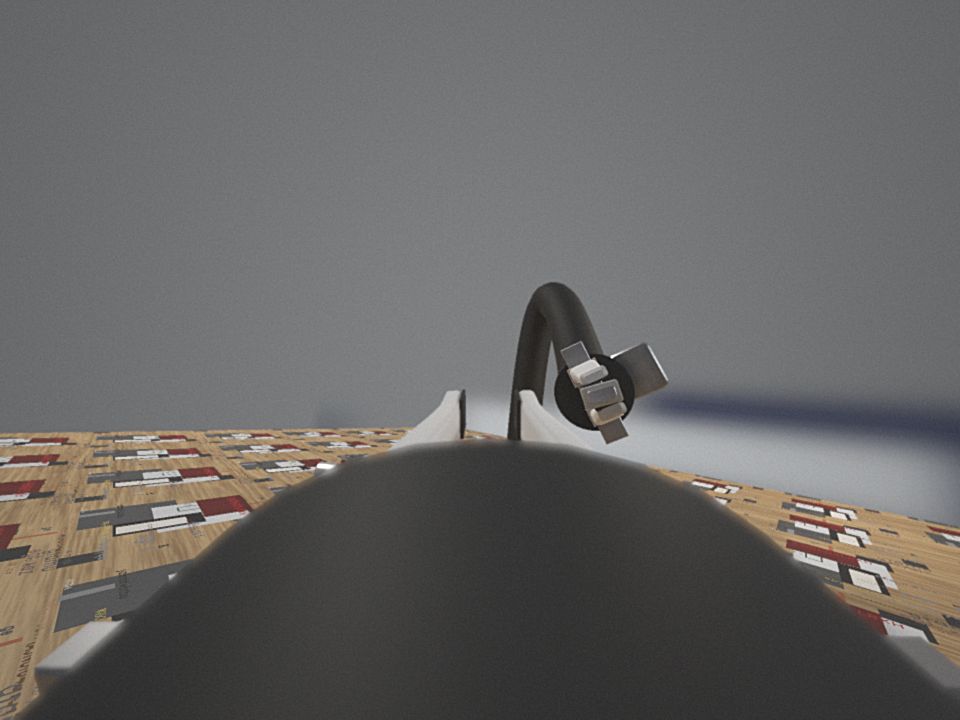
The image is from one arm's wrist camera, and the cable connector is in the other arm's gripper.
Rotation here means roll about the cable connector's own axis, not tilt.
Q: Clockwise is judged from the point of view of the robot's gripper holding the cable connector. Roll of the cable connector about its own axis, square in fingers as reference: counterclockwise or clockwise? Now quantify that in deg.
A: counterclockwise, 8.4 degrees
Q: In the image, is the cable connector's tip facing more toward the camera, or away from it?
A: toward
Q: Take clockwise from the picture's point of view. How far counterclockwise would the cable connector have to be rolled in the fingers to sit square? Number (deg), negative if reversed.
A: +8.4
